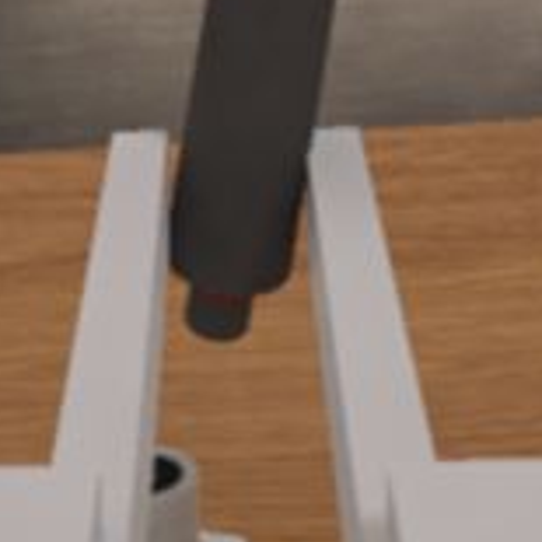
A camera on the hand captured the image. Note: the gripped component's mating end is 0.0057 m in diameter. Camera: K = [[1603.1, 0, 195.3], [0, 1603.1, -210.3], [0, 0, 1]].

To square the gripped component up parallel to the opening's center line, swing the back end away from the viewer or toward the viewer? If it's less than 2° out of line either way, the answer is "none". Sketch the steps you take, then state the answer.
If it were straight, the gripped component would be seen about 64° from end-on
It's seen about 57° from end-on
Its back end leans 64 - 57 = 7° toward the viewer, so its tip points away from the viewer
Answer: away

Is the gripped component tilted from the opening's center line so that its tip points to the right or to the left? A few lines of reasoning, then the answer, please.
Tip at [216, 323]
20 mm back along its center line: [251, 113]
If it were straight, that would be at [210, 98]
The difference has a component of 39.6 px to the right
At about 12.01 px/mm, that's 39.6 / 12.01 = 3.3 mm
Its back end leans asin(3.3 / 20) = 9° that way, so its tip points to the left
Answer: left

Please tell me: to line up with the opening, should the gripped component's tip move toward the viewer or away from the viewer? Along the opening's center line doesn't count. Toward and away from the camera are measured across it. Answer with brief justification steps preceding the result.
Tip at [216, 323], opening at [146, 473]
Gap along the axis ≈ 12.1 mm
Pushed straight in, it lands at [219, 456]
Its miss has a component of 14.8 px away from the viewer
Scale that way ≈ 6.41 px/mm
Offset = 14.8 / 6.41 = 2.3 mm
Answer: toward

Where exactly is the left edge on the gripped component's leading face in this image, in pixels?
[183, 320]

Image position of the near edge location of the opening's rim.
[146, 494]

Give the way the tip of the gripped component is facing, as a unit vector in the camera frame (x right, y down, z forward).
[-0.14, 0.95, 0.26]

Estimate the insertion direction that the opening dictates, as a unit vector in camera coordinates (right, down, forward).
[0.02, 0.99, 0.13]
